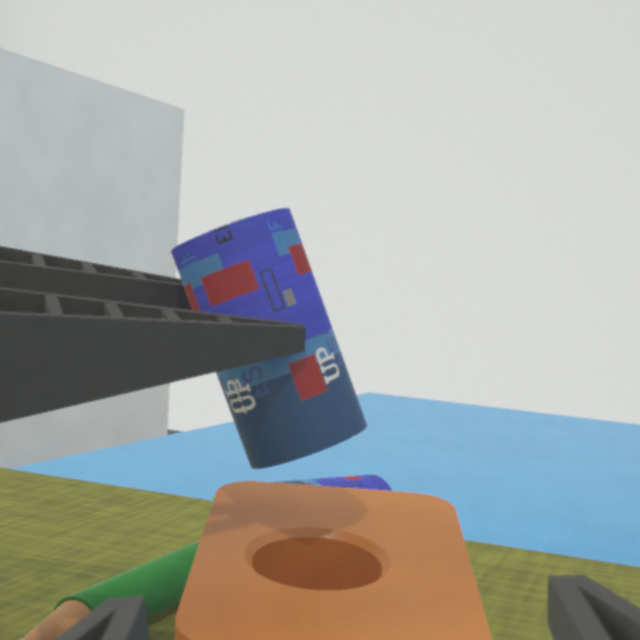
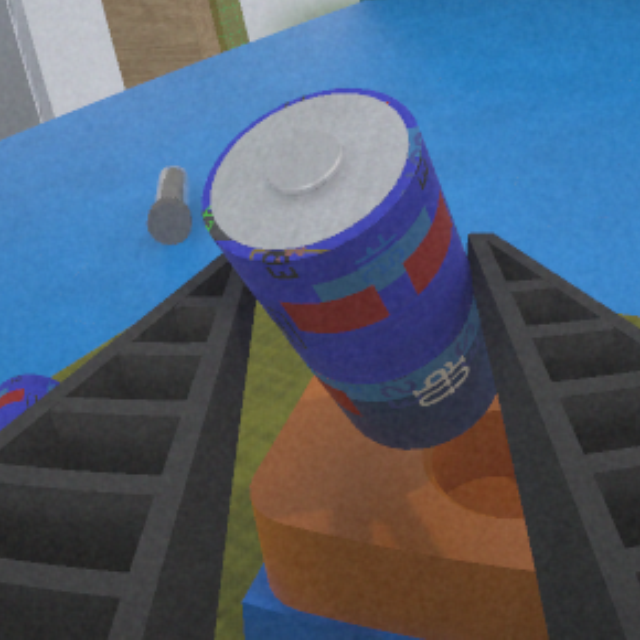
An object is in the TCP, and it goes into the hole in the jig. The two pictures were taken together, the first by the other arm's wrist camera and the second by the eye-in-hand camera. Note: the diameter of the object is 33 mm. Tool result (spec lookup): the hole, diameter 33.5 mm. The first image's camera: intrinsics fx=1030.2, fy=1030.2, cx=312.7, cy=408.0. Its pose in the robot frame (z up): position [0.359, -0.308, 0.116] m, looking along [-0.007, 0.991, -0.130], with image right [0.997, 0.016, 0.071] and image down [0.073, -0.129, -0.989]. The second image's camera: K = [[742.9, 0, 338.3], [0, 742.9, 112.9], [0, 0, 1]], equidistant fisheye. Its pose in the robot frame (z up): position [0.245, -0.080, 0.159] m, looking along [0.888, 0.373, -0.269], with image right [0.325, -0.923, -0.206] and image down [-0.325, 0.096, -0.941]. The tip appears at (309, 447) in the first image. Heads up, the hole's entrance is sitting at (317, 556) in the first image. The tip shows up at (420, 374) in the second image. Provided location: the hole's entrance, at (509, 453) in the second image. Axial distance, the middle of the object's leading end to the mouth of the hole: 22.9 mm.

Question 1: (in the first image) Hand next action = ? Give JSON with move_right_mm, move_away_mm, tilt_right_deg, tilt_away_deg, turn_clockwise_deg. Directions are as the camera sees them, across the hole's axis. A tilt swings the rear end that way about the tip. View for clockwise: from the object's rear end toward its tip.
{"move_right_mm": 4.1, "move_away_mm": -18.8, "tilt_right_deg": 24, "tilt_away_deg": -10, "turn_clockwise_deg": 0}
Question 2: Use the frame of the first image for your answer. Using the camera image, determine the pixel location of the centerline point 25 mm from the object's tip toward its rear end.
(277, 358)
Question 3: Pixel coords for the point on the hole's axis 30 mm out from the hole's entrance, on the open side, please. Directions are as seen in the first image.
(325, 445)
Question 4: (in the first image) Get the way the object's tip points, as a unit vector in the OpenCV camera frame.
[0.34, 0.94, 0.10]
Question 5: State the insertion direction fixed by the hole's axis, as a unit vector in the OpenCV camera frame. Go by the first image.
[-0.07, 0.96, 0.29]
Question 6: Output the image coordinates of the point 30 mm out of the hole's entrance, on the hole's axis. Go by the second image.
(519, 345)
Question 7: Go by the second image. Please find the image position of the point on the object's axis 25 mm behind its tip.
(383, 307)
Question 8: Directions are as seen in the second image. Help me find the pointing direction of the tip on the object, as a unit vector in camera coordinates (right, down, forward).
[0.34, 0.73, 0.60]
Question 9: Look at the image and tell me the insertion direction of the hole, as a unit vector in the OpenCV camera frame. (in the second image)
[0.06, 0.94, 0.32]
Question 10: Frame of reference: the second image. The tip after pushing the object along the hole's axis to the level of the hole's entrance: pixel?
(420, 454)
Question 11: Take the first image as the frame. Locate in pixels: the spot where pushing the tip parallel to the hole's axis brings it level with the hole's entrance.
(303, 526)
